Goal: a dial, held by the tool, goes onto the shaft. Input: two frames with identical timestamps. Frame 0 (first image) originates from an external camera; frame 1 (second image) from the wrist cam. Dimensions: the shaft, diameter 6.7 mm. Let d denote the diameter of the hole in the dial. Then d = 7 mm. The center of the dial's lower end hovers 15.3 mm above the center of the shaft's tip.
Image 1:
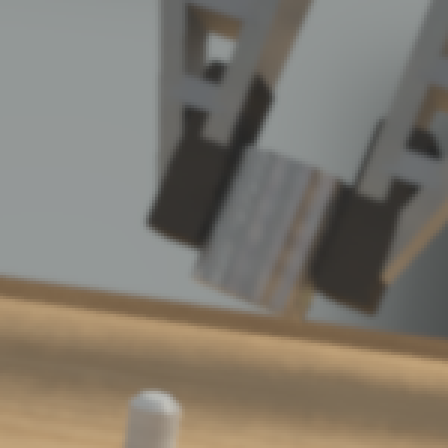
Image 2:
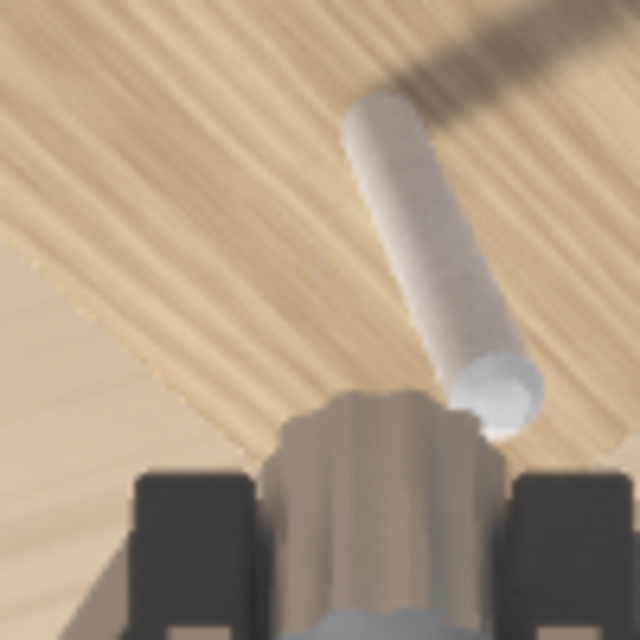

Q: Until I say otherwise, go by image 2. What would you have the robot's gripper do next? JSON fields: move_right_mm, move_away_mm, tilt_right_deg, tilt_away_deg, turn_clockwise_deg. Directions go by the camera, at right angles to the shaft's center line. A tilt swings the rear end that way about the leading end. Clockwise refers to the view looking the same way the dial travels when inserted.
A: {"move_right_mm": 8.7, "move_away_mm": 8.2, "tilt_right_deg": 14, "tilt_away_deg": -10, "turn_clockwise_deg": 0}
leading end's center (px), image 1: (246, 299)
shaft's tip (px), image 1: (157, 396)
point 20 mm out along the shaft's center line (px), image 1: (179, 243)
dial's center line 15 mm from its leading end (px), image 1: (292, 185)
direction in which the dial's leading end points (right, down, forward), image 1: [-0.37, 0.93, 0.07]
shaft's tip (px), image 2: (502, 406)
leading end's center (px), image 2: (384, 477)
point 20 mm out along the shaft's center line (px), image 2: (573, 568)
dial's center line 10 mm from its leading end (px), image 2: (384, 600)
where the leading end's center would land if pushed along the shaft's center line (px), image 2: (343, 357)
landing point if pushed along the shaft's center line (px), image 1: (227, 420)
